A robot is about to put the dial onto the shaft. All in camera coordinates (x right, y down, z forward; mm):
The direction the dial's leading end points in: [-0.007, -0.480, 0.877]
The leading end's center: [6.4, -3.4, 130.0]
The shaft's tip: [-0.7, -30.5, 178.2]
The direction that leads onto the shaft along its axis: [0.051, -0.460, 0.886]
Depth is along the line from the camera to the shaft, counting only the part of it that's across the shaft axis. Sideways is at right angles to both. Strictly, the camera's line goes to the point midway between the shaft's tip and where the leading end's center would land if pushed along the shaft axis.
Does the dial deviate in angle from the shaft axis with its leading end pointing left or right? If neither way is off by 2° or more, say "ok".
left
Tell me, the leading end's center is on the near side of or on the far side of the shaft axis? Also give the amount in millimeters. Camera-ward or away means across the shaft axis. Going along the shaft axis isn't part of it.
far side, 1.0 mm
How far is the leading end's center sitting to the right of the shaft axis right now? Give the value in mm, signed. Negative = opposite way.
10.0
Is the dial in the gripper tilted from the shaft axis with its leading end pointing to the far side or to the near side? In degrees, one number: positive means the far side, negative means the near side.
-1
